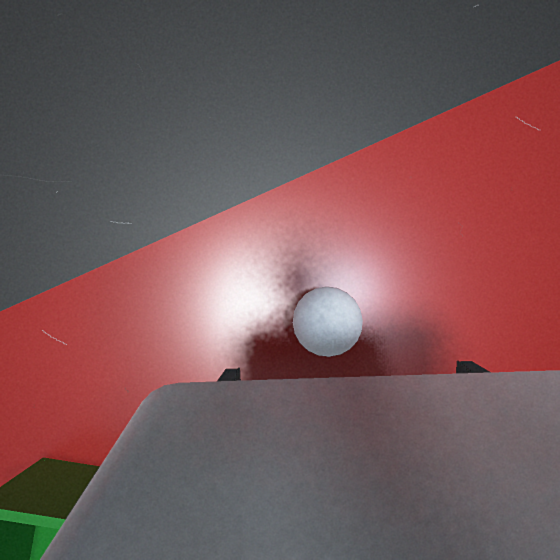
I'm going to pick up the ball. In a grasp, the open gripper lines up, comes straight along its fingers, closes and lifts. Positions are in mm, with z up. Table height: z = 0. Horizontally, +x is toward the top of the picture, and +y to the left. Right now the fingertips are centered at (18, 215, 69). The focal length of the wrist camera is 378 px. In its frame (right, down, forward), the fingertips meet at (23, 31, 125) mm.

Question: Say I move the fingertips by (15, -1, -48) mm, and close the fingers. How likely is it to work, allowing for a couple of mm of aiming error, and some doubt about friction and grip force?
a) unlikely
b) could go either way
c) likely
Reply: b
